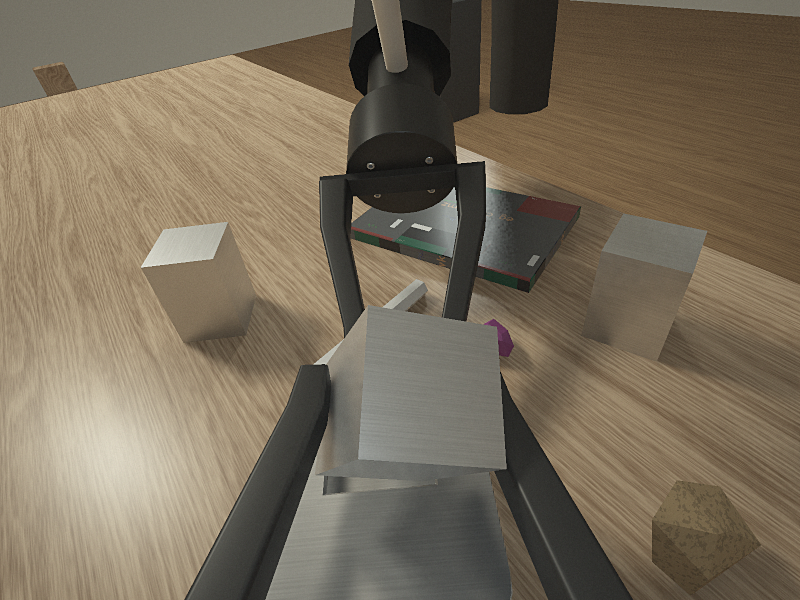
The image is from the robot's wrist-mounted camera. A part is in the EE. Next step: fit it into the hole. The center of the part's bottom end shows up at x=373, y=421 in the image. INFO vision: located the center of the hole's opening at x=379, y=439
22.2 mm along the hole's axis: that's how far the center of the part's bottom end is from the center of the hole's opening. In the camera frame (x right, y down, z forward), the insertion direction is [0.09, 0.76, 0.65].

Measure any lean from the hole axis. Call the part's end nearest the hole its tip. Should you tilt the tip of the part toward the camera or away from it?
toward

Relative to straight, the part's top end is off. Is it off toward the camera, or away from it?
toward

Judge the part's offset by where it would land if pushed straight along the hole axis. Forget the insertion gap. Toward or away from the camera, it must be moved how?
Away from the camera

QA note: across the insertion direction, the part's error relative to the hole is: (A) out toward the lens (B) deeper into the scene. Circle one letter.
A

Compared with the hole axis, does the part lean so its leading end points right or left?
left

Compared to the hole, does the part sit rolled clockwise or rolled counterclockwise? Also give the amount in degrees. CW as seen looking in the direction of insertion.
clockwise, 1.3°

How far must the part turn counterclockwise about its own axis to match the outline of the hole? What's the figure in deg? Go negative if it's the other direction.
1.3

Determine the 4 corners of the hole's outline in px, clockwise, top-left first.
x=332, y=402, x=425, y=393, x=435, y=482, x=325, y=492

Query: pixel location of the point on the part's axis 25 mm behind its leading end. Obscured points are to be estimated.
x=394, y=409

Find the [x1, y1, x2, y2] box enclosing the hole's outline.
[325, 393, 435, 492]

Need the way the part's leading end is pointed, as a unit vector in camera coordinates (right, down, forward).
[-0.33, 0.39, 0.86]

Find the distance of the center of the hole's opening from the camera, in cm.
20.0 cm

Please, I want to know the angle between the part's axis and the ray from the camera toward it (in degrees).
18.7°

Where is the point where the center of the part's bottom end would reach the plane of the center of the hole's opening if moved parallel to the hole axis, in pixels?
x=380, y=453

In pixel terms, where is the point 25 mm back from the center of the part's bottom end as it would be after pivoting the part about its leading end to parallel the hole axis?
x=363, y=379
